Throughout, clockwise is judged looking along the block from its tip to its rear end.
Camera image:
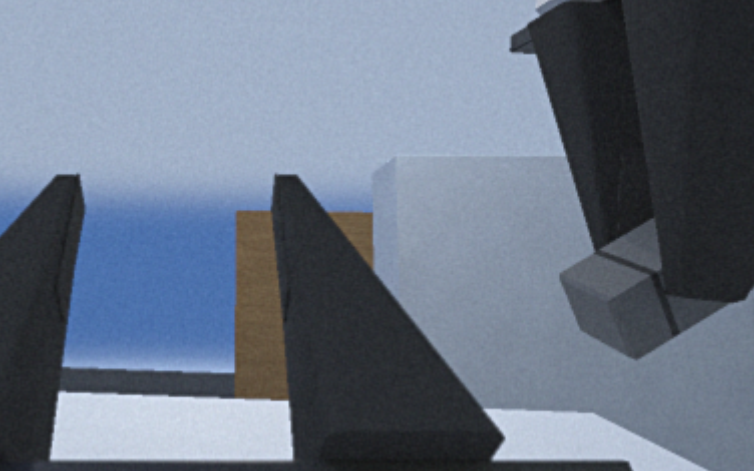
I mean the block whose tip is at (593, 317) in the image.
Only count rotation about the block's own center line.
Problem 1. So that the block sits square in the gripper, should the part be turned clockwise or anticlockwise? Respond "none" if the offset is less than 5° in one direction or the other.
Anticlockwise
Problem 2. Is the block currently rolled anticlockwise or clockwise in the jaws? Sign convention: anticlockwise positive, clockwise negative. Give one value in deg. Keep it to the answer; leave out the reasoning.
-17
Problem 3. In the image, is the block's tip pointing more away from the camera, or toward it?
Toward
